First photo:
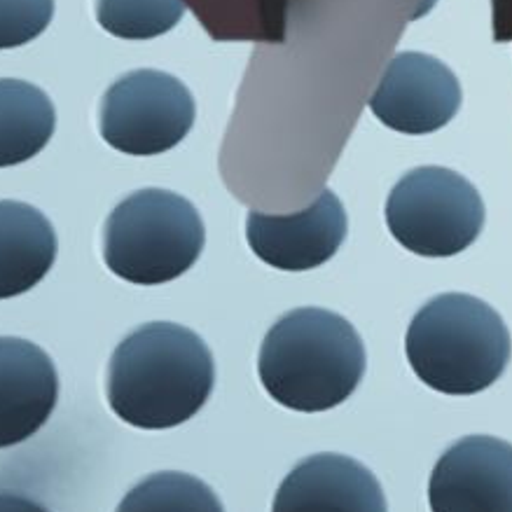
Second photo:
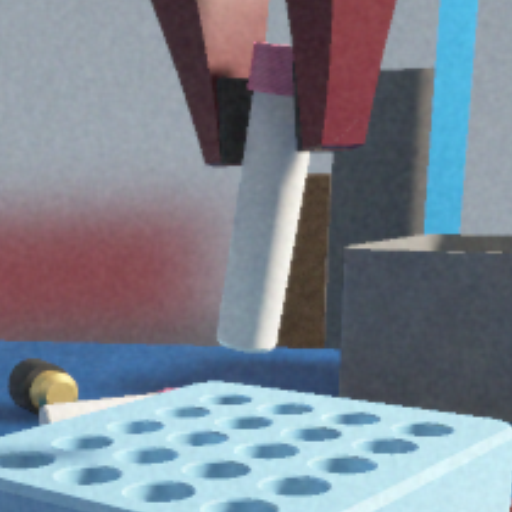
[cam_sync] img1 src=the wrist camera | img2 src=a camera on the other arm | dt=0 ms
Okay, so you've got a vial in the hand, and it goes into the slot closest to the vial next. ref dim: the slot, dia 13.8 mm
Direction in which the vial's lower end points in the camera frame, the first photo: [-0.27, 0.47, 0.84]
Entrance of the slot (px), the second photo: [266, 450]
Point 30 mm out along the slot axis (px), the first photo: [301, 113]
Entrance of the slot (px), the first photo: [294, 224]

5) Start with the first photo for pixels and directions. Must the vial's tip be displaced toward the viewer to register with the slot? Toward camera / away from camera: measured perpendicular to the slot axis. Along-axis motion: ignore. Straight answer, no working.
No
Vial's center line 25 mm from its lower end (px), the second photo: [264, 229]
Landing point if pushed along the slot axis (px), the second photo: [243, 451]
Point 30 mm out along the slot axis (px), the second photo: [269, 317]
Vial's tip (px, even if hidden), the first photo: [271, 168]

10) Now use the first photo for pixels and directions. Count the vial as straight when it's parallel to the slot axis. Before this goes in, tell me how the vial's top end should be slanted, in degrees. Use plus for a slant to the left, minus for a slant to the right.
+10.5°

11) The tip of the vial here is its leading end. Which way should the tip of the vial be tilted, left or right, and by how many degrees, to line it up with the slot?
Right, 10.5 degrees
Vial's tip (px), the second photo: [245, 344]

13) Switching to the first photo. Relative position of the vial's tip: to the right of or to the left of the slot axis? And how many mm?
3.1 mm left

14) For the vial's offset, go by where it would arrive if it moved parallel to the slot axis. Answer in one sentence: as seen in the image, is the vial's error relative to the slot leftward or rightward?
Its error is leftward.

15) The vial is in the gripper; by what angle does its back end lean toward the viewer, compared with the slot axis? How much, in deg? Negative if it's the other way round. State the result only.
-0.6

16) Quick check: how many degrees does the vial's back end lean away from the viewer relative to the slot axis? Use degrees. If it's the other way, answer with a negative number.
0.6
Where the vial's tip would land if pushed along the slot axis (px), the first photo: [269, 252]

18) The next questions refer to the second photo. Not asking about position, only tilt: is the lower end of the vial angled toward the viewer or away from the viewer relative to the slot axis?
Away

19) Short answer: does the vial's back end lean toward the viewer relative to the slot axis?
Yes

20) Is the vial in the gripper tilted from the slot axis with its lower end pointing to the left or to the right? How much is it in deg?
8.3 degrees left

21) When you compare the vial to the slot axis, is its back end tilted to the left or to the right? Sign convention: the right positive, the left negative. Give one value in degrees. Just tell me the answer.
8.3
